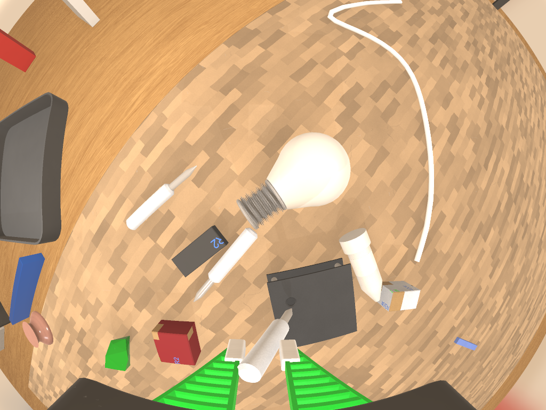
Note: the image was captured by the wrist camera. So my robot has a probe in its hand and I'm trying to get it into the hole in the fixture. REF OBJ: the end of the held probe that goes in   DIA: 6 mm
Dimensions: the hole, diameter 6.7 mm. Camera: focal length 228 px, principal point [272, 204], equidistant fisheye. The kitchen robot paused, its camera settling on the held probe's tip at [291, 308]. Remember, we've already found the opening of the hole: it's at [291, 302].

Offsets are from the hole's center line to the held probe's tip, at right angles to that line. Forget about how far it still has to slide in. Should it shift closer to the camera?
Yes
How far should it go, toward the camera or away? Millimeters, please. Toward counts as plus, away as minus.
+3.1 mm
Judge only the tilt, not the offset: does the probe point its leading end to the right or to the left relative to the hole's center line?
right
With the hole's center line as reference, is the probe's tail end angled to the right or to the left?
left
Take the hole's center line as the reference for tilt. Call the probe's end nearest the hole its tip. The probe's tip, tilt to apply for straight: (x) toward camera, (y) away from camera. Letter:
x
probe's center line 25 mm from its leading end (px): [282, 323]
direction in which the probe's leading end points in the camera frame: [0.31, 0.02, 0.95]
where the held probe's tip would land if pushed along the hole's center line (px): [290, 306]
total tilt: 20 deg
